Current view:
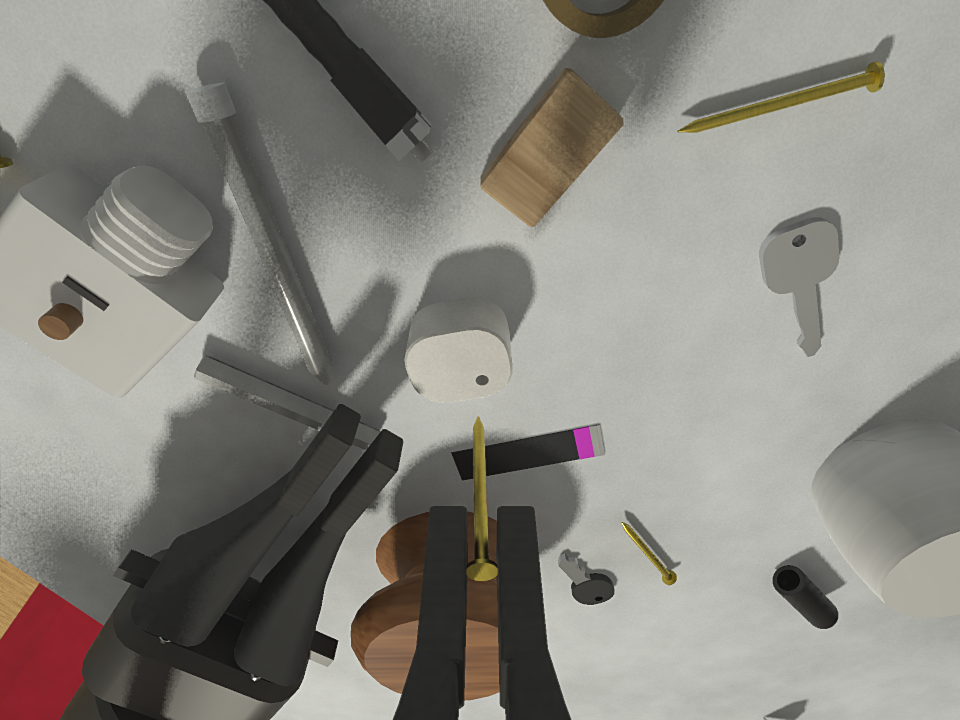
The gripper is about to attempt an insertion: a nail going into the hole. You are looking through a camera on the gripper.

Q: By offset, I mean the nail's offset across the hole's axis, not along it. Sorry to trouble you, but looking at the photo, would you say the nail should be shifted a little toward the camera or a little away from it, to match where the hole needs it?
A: away
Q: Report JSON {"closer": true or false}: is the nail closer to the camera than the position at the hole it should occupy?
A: {"closer": true}
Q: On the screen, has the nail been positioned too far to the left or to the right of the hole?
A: It has been positioned too far to the left.
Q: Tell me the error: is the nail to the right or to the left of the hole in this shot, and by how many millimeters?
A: To the left, 1.3 millimeters
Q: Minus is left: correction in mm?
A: 1.3 mm
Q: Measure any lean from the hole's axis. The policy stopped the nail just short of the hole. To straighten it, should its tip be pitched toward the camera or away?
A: Its tip should be pitched away from the camera.
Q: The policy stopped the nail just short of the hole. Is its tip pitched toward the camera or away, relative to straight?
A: Its tip is pitched toward the camera.
